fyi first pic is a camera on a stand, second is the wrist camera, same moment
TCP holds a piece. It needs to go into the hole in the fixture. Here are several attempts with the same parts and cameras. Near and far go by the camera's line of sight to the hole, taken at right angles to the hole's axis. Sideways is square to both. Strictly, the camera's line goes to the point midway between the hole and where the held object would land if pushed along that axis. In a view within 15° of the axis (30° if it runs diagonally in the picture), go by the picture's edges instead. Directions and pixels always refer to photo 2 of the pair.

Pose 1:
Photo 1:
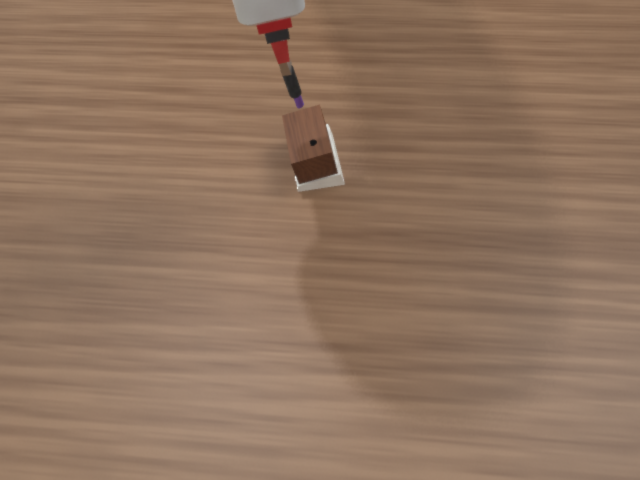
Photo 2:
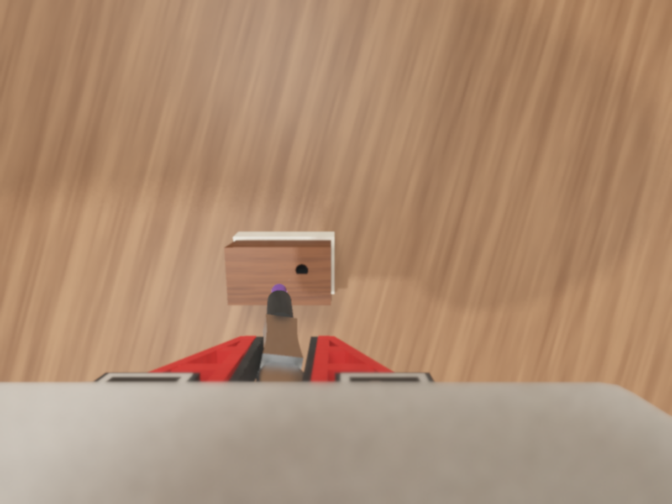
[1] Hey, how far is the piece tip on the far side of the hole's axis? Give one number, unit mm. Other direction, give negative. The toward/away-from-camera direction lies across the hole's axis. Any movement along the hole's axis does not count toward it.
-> 3
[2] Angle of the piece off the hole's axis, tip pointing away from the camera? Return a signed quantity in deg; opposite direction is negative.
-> 4
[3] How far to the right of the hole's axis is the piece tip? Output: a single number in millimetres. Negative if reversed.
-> -6
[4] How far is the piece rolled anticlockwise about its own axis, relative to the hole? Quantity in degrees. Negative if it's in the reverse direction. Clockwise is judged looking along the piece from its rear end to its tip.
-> -12
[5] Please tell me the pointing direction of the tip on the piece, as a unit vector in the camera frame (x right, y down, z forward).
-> [-0.16, -0.20, 0.97]

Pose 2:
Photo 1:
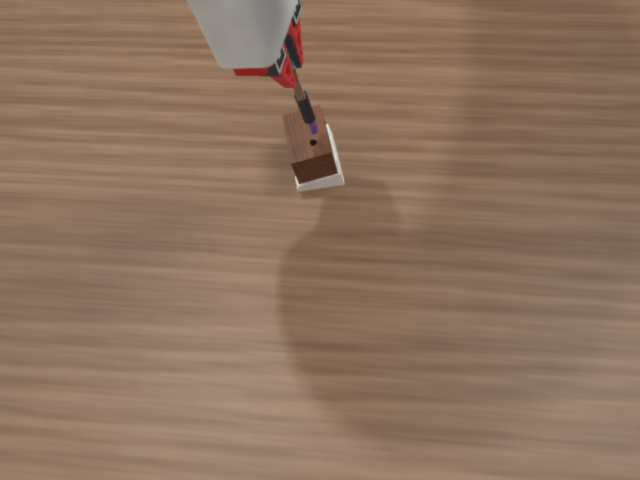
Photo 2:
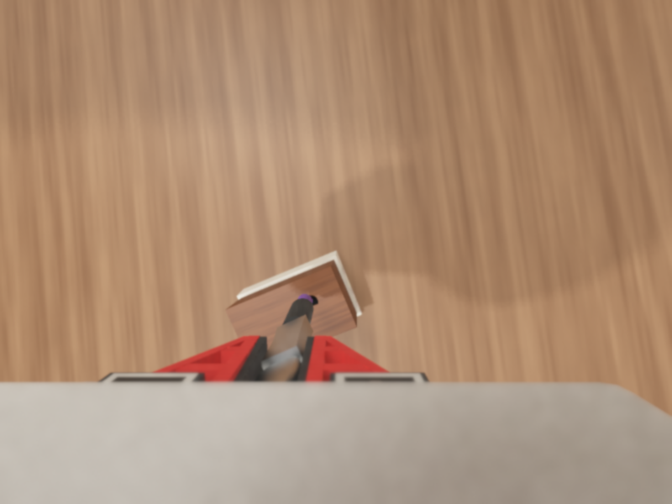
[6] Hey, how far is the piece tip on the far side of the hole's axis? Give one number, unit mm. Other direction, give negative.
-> -2
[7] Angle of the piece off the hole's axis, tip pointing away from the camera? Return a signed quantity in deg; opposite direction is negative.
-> 2
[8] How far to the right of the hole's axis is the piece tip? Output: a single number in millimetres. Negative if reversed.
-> -3
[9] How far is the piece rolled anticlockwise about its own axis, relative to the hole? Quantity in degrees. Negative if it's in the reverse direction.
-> 1
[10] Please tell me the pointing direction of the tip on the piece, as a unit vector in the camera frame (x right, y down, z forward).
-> [0.00, -0.12, 0.99]

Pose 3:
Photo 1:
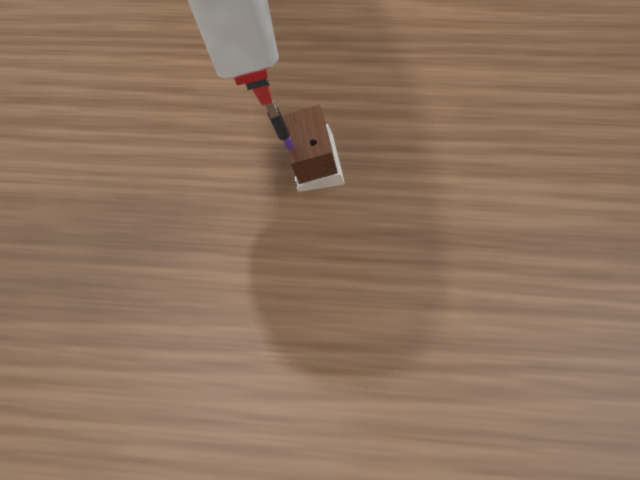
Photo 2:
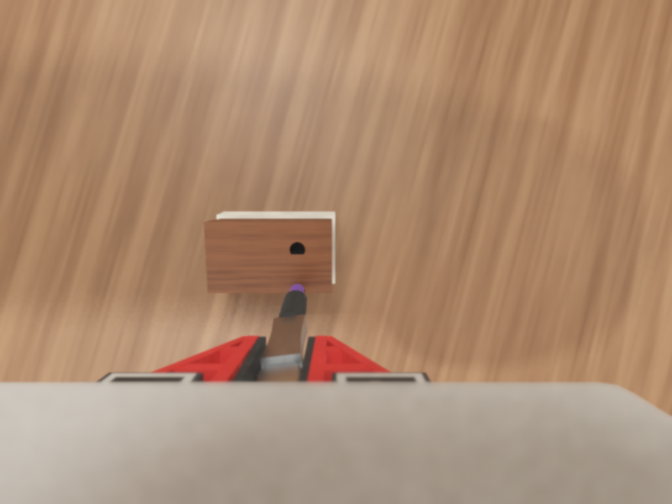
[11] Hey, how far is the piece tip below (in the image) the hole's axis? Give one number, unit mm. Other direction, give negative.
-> 16
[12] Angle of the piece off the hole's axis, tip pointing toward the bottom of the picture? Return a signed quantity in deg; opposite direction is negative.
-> -3
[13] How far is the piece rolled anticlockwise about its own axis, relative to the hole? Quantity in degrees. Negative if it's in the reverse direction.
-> 6
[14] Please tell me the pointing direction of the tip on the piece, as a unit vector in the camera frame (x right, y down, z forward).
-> [-0.04, -0.20, 0.98]

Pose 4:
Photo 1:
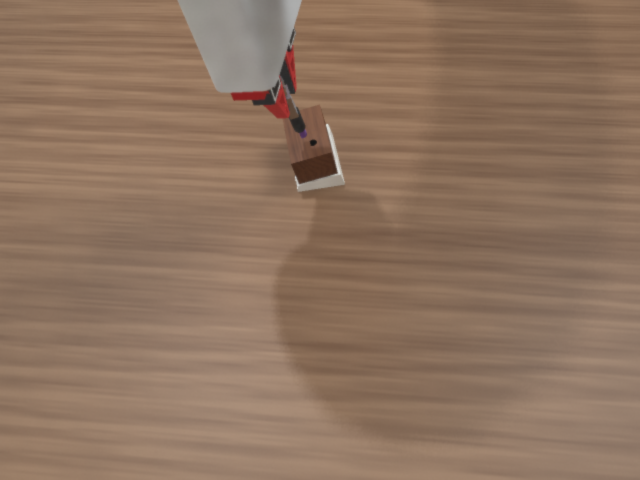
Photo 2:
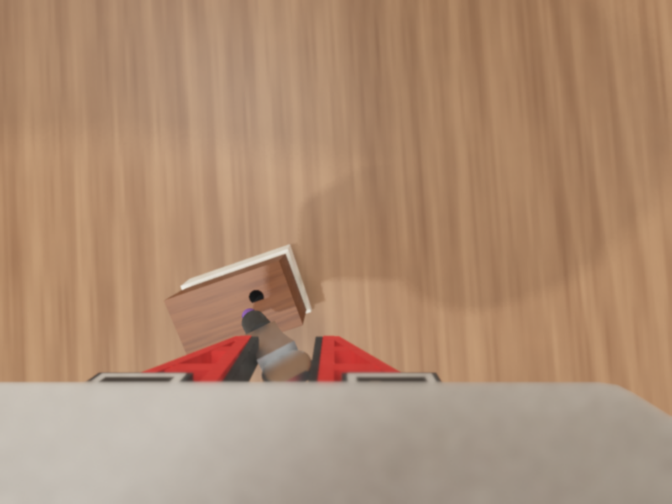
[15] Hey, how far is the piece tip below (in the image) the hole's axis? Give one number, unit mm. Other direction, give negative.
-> 5
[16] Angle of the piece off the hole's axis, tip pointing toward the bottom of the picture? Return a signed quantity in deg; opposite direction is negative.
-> 7
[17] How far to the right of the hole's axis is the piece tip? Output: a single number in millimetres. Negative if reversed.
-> -1
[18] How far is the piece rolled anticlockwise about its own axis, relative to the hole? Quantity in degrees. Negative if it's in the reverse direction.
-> 2
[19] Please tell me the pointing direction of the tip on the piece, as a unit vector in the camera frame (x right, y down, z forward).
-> [-0.35, -0.02, 0.94]

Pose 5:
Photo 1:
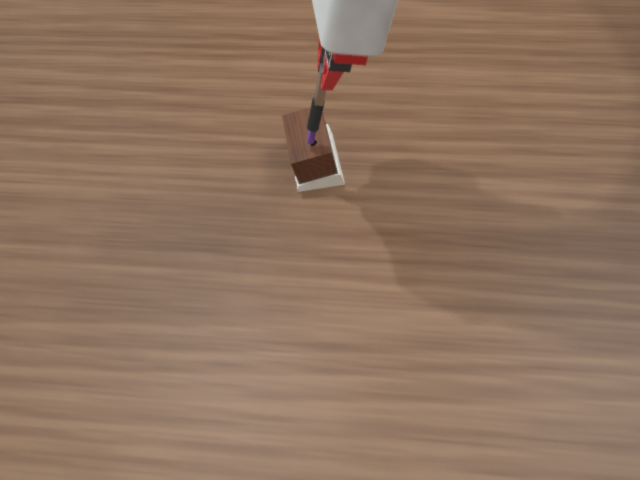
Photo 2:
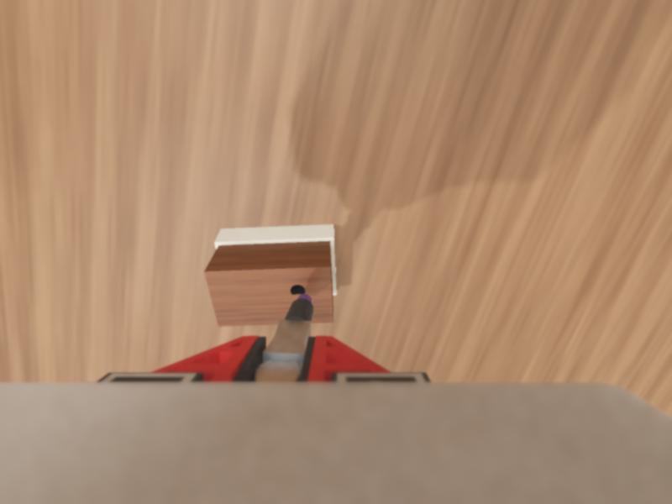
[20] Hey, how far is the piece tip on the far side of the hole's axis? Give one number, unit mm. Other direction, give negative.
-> 1
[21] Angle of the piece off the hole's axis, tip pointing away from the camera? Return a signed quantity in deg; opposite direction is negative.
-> 23
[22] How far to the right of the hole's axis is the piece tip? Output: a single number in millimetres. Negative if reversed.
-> 3
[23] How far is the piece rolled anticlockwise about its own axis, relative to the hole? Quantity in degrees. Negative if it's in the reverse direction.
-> -5
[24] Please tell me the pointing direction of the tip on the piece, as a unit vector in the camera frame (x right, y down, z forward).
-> [0.00, -0.12, 0.99]
